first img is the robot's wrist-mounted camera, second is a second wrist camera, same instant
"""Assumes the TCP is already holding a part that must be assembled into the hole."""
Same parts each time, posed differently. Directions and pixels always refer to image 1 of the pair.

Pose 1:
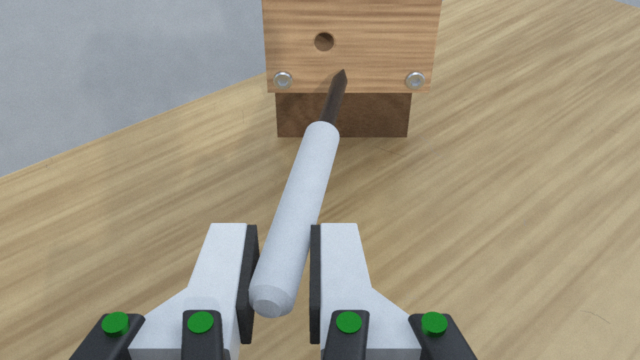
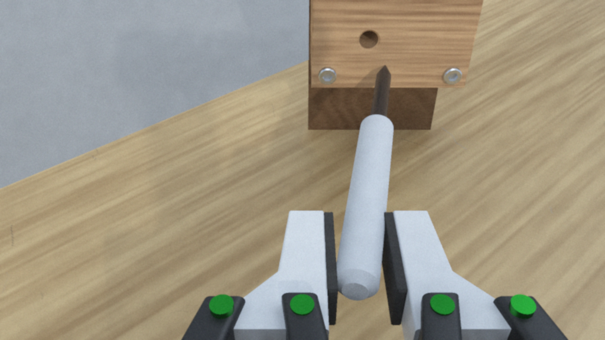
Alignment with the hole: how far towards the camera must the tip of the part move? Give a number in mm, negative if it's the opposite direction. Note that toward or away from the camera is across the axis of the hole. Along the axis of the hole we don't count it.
9.7
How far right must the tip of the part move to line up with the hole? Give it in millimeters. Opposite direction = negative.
-5.8
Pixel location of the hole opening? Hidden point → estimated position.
(324, 43)

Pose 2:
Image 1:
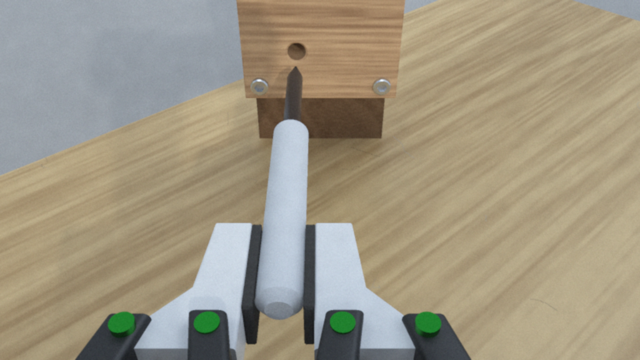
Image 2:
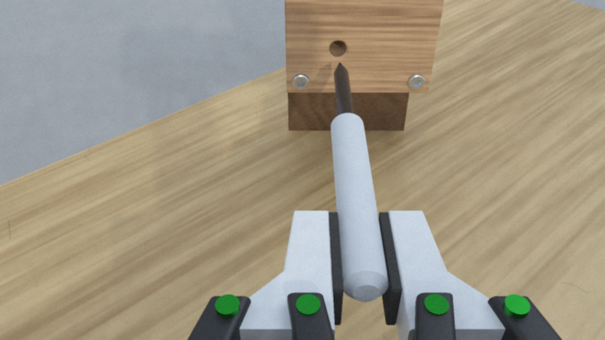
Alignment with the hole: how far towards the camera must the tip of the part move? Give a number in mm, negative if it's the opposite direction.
-0.1
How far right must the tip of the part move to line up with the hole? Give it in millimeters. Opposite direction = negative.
-0.1
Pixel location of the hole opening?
(296, 52)

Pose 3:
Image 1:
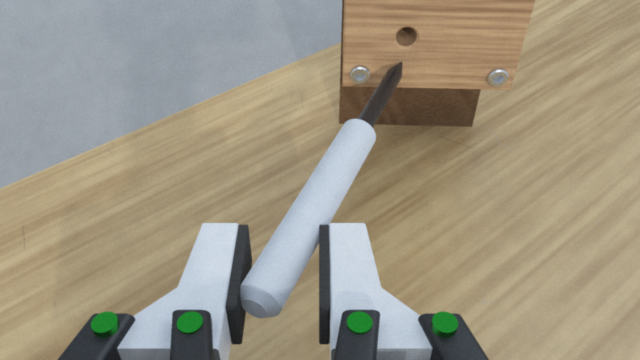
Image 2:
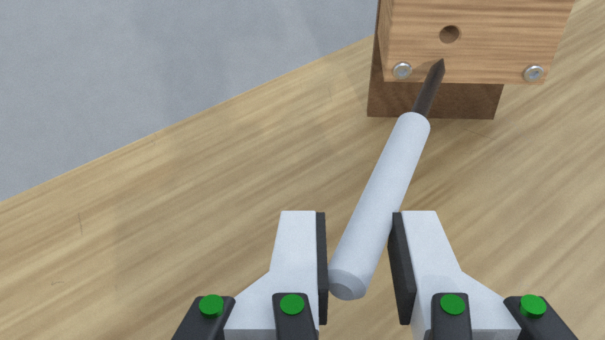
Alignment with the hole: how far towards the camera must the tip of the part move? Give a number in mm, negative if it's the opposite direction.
8.2
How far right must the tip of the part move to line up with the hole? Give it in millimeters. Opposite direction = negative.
2.6
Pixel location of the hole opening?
(406, 37)

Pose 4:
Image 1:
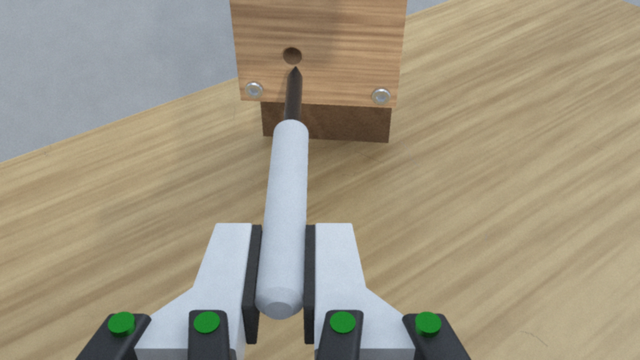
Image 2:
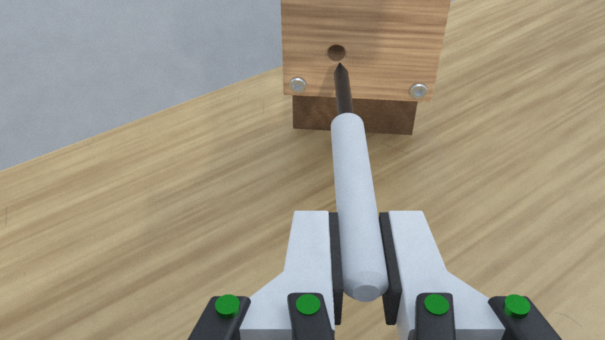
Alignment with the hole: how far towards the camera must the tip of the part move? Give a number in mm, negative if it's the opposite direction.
1.8
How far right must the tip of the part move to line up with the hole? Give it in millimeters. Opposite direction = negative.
-1.9
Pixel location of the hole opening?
(292, 57)

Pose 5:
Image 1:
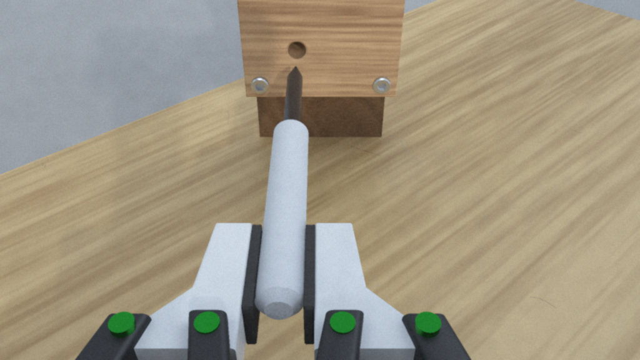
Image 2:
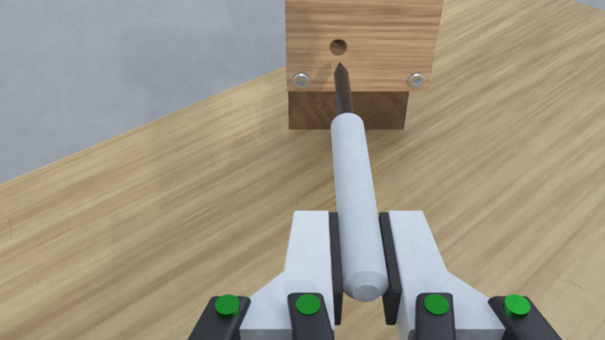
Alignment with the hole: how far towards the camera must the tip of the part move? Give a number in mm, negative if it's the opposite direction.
0.0
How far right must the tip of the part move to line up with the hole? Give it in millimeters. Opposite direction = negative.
0.0
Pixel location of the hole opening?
(296, 51)
